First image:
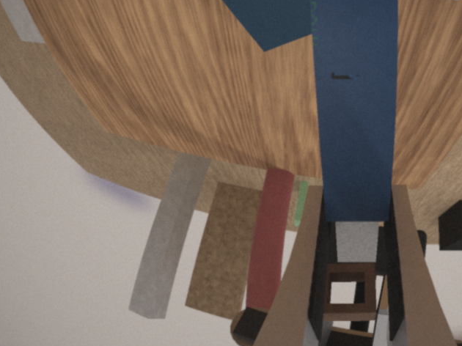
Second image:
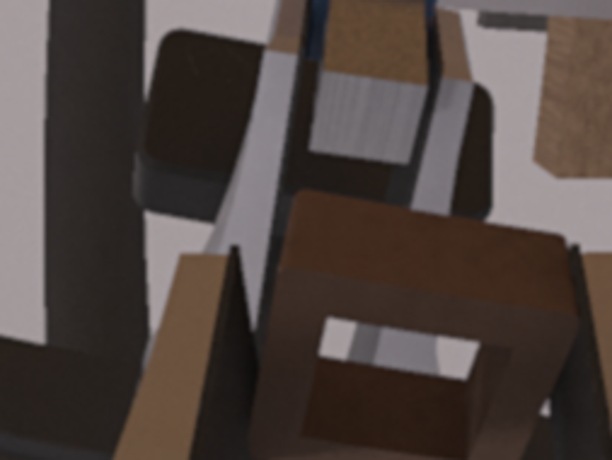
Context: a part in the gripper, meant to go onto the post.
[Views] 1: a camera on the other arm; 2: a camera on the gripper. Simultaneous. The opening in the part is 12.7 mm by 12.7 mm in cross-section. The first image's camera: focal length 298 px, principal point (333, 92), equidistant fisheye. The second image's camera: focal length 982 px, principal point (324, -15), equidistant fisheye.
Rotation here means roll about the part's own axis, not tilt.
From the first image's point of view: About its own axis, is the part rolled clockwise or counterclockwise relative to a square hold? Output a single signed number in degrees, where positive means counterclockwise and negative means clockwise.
+12
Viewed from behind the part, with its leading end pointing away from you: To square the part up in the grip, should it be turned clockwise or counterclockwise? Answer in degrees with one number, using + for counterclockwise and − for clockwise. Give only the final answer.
+12
